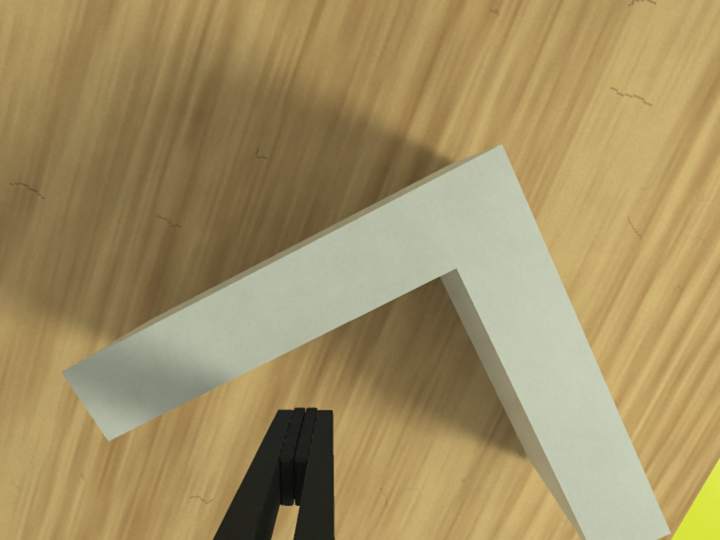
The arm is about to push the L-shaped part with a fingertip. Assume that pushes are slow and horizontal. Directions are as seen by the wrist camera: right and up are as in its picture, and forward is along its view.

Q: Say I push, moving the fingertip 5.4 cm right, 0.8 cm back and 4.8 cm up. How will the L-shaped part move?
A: It slides along with almost no turn.
